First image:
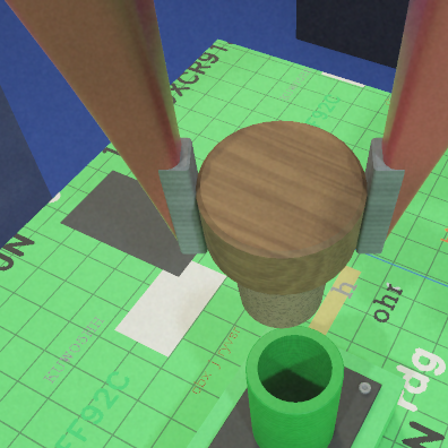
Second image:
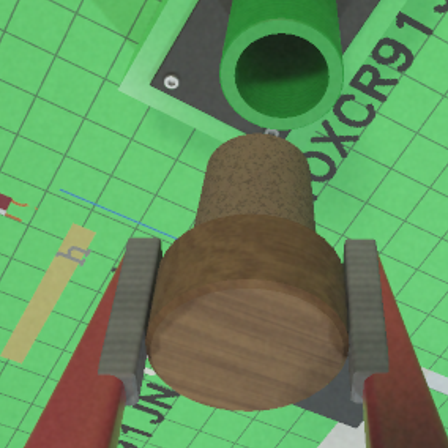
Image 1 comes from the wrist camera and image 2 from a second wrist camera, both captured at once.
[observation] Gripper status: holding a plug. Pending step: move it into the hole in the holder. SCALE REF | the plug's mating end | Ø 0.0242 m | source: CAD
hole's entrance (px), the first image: (294, 367)
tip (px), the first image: (281, 290)
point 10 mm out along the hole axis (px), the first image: (295, 352)
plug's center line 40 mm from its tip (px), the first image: (281, 200)
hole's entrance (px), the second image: (282, 76)
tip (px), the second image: (258, 174)
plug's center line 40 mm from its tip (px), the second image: (249, 324)
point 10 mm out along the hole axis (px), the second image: (281, 94)
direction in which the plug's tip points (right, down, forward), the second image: [-0.06, -0.58, 0.81]
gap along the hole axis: 46.0 mm
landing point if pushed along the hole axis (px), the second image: (266, 79)
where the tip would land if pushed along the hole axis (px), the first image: (282, 369)

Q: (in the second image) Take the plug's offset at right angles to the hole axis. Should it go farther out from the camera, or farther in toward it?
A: Farther in toward the camera, 0.9 mm.

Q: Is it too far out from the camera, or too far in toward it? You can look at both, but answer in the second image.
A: Too far out from the camera, 0.9 mm.

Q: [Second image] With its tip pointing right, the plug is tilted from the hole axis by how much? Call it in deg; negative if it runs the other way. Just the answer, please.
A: -1

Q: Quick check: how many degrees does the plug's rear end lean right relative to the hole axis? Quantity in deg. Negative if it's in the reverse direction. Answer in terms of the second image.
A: +1

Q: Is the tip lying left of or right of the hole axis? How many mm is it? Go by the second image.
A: left, 4.2 mm

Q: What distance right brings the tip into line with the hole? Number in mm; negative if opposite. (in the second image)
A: +4.2

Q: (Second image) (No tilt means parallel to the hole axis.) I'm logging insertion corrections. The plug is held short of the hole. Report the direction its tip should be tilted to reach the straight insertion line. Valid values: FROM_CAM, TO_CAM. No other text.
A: FROM_CAM

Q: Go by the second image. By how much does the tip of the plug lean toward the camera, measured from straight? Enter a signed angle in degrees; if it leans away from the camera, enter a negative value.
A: 7°
